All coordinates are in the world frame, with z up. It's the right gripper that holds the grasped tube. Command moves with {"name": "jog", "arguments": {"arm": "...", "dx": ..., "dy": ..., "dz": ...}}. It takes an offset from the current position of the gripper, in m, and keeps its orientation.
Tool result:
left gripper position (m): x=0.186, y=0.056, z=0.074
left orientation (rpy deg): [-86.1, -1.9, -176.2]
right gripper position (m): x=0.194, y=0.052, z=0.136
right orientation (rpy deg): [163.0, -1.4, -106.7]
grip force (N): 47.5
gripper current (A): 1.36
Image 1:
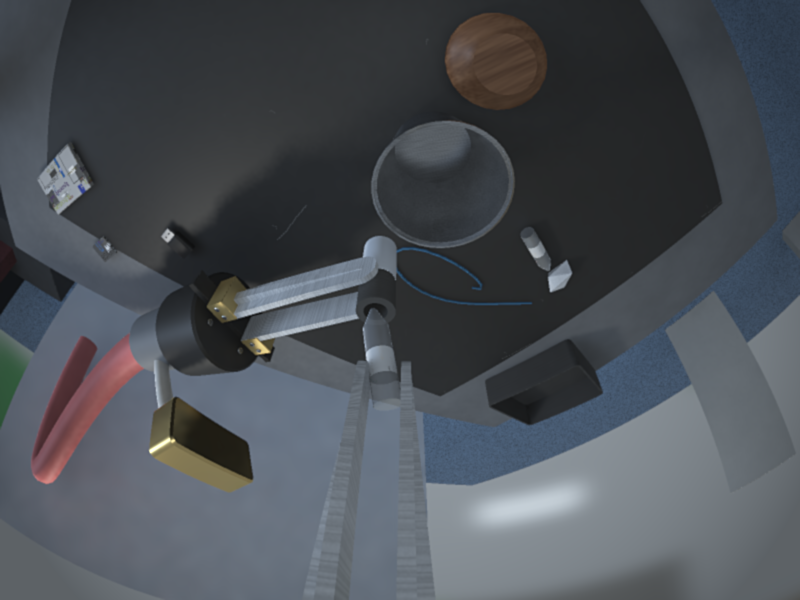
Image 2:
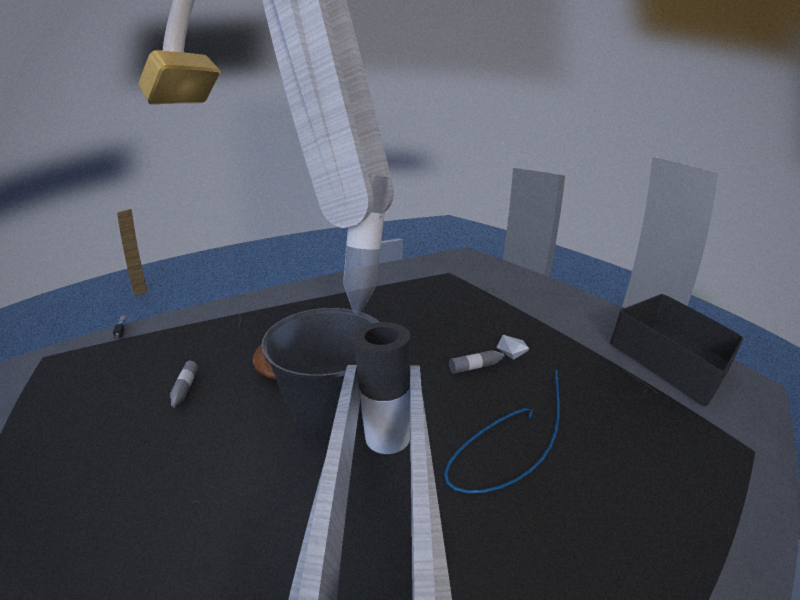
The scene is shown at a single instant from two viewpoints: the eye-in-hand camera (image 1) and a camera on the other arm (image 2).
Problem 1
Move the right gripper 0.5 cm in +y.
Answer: {"name": "jog", "arguments": {"arm": "right", "dx": 0.000, "dy": 0.005, "dz": 0.000}}
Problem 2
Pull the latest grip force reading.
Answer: 47.5 N
